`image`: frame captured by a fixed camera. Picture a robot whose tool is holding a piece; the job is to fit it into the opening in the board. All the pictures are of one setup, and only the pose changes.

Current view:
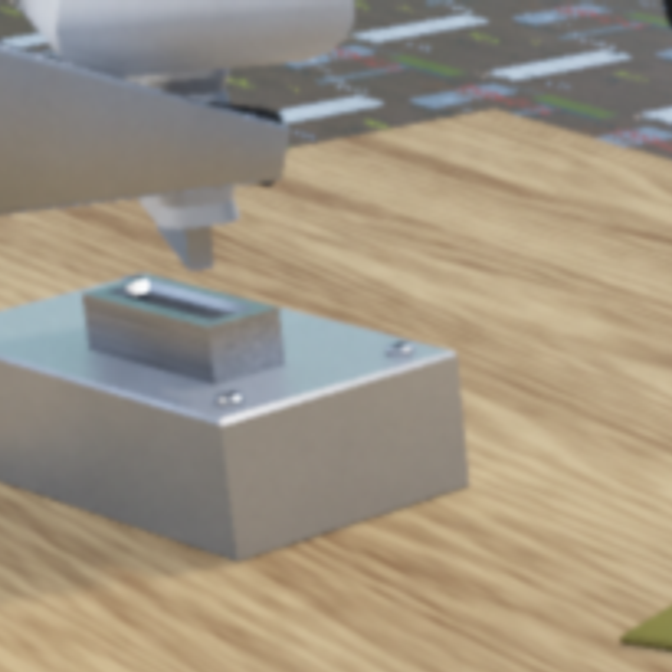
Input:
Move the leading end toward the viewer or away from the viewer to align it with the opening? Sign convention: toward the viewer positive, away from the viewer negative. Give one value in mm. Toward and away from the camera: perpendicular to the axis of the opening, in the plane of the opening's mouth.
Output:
-2.3
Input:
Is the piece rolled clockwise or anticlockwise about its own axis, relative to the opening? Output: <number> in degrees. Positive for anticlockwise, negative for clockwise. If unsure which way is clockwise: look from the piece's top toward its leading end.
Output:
-24
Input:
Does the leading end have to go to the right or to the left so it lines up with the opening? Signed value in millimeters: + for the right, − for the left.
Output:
-1.6
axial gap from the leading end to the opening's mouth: 7.5 mm

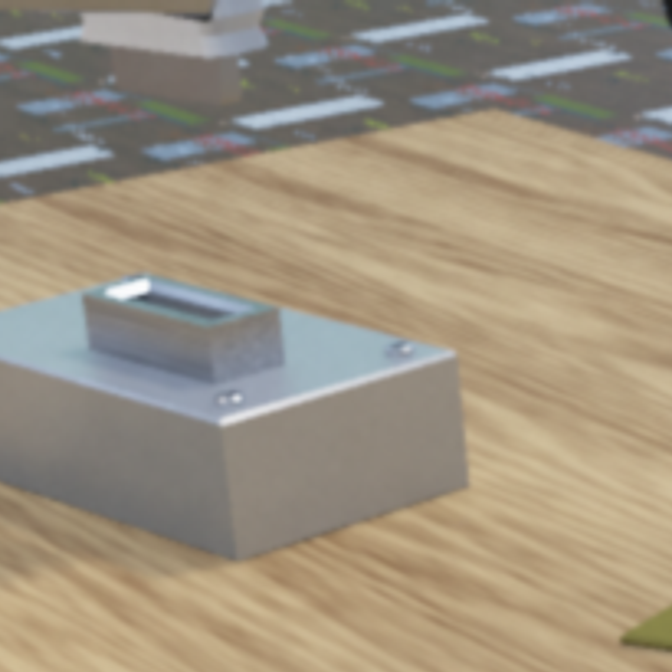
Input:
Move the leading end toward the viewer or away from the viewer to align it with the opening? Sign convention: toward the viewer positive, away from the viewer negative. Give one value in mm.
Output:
-4.0
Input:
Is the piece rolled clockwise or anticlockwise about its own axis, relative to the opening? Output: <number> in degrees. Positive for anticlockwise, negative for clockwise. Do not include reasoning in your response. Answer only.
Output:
6
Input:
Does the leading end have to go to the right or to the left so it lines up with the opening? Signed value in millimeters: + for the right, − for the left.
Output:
-3.2
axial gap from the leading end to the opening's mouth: 28.5 mm

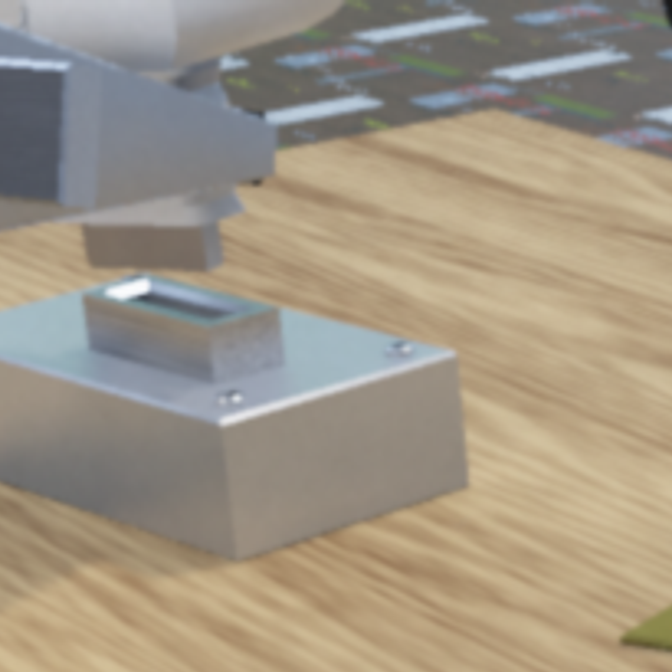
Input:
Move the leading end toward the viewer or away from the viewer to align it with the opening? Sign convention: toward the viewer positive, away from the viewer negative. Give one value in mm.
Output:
-3.1
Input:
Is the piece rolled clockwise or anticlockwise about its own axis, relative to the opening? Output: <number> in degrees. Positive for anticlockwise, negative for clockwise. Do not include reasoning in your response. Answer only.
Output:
15
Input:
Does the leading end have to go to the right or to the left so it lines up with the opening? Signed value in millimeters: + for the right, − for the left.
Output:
2.5
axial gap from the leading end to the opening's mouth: 5.6 mm

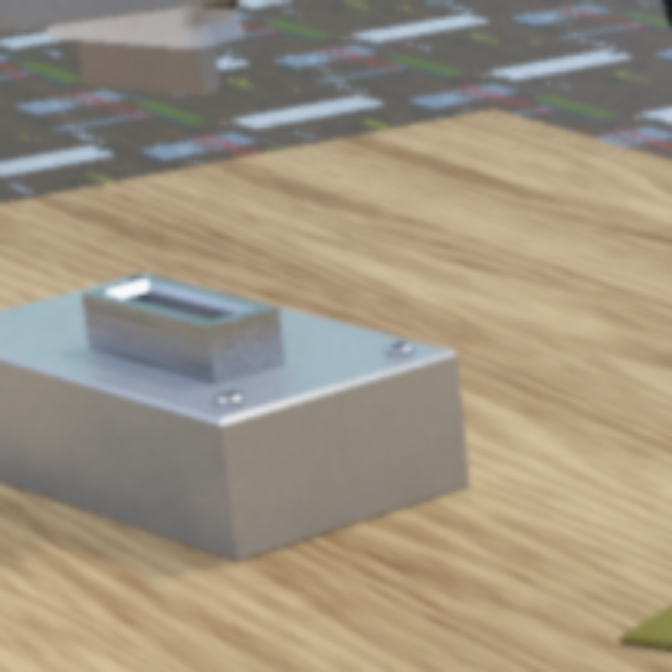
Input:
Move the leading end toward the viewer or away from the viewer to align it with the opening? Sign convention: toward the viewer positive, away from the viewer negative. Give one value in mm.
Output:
-0.1
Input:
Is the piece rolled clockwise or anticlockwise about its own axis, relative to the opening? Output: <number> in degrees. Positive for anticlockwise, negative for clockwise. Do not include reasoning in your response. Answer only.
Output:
14
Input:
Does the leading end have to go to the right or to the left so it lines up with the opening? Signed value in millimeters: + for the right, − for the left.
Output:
0.1
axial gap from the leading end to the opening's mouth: 29.0 mm

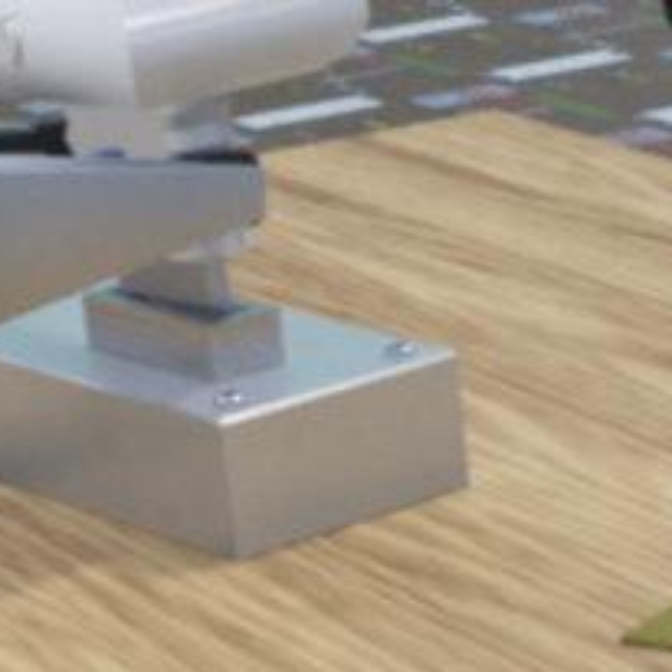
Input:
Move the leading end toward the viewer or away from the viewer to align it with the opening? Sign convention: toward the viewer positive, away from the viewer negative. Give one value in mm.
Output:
-0.3
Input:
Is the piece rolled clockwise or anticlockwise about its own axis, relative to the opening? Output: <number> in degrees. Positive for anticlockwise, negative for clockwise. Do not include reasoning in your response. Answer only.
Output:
0
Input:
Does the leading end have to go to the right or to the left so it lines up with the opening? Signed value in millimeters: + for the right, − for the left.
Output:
0.4
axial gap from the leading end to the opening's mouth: 0.7 mm

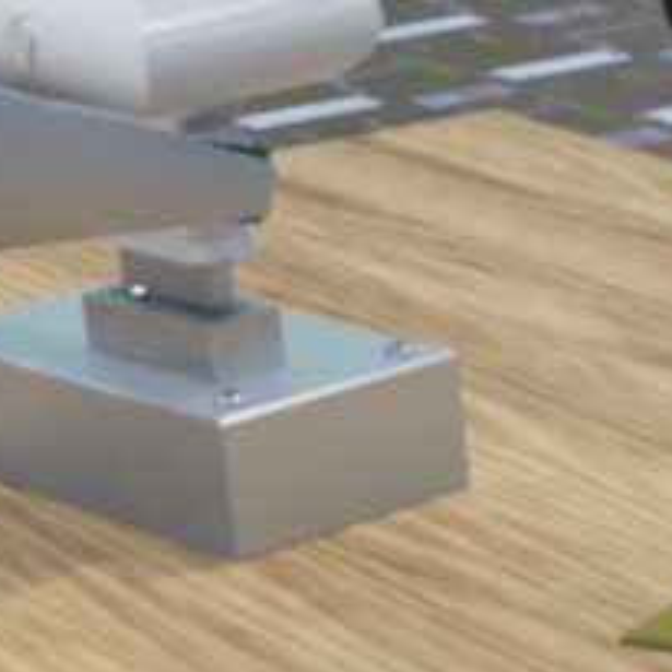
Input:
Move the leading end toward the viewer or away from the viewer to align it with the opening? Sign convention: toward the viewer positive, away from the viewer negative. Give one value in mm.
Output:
0.0
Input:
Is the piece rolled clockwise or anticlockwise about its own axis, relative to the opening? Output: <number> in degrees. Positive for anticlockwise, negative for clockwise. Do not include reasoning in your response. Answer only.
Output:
0
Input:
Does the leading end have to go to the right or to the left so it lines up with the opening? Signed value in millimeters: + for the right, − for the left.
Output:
0.0
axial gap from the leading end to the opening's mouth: 0.9 mm

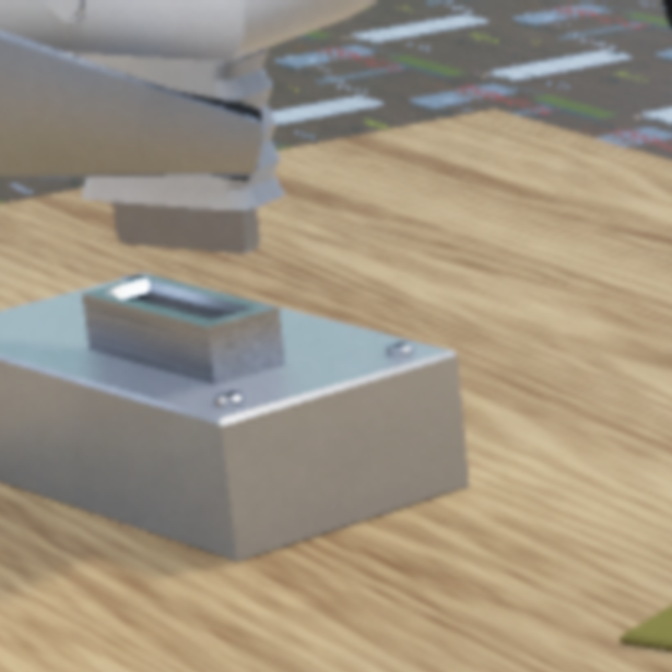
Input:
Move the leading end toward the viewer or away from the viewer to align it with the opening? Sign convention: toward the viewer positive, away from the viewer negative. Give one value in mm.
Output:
0.5
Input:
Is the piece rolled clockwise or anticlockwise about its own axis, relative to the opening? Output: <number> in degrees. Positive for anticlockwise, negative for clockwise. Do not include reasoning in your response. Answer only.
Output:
19
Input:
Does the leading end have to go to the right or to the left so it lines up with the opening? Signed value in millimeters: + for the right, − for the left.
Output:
-2.2
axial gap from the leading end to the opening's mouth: 7.1 mm

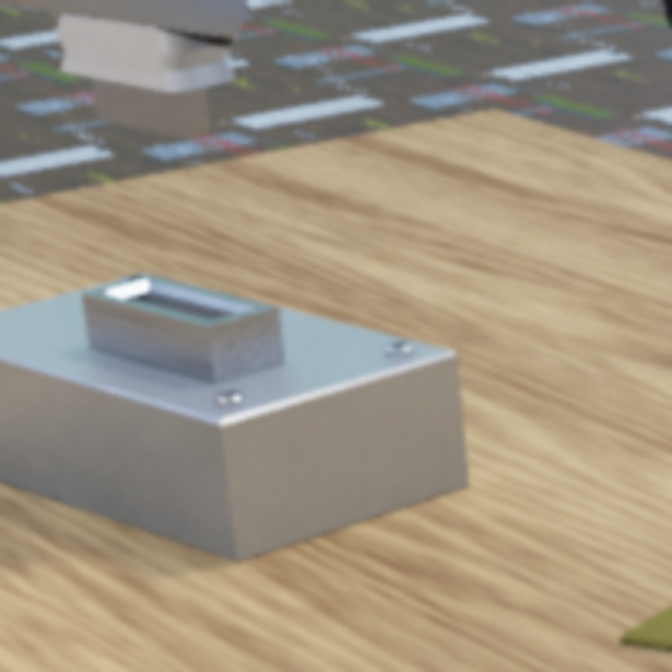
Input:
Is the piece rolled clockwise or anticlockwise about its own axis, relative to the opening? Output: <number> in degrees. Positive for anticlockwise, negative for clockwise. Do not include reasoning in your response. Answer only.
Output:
0
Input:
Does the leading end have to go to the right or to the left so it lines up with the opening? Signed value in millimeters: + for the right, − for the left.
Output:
0.5
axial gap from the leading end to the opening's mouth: 23.9 mm
